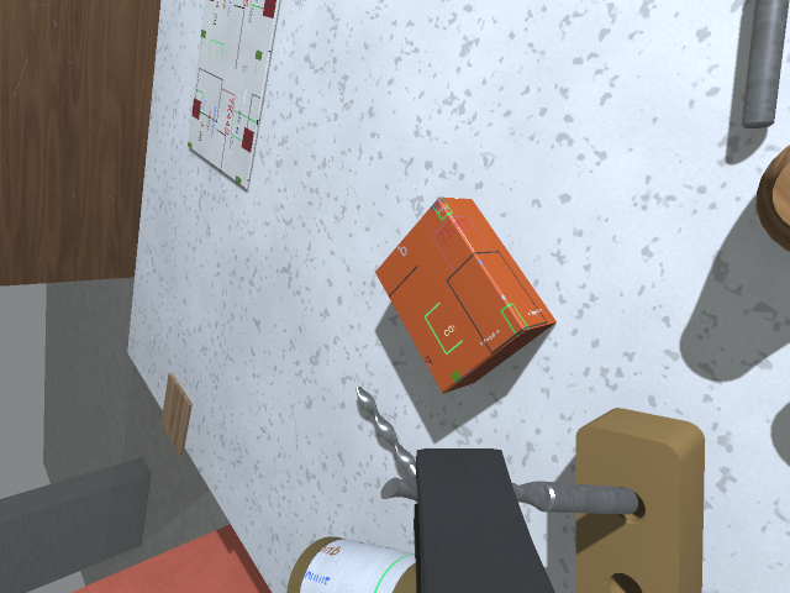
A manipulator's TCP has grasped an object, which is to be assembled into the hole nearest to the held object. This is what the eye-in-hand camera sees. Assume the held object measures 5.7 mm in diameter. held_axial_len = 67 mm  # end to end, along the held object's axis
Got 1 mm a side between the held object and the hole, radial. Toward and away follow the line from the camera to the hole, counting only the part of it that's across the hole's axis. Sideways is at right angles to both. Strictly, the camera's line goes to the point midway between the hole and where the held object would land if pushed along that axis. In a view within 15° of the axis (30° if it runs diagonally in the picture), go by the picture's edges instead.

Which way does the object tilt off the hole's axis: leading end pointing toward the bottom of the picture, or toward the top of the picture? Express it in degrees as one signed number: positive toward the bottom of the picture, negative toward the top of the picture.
20
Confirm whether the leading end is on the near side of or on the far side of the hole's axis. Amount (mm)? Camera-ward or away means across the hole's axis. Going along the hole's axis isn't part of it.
near side, 2.6 mm
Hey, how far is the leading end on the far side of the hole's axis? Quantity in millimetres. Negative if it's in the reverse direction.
-2.6
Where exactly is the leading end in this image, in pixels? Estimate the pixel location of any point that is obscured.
(627, 500)
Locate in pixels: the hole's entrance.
(626, 505)
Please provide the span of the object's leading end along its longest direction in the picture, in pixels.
22 px
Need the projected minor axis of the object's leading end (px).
18 px
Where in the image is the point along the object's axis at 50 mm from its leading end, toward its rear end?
(469, 492)
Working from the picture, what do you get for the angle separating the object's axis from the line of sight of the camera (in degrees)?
31 deg
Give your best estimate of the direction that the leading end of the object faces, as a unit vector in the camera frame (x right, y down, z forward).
[0.81, 0.25, 0.53]
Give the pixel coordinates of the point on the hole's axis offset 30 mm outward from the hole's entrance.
(564, 562)
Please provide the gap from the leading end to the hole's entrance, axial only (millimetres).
2.4 mm
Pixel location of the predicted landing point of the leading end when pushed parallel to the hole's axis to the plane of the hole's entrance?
(631, 497)
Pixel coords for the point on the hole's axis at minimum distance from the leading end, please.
(622, 509)
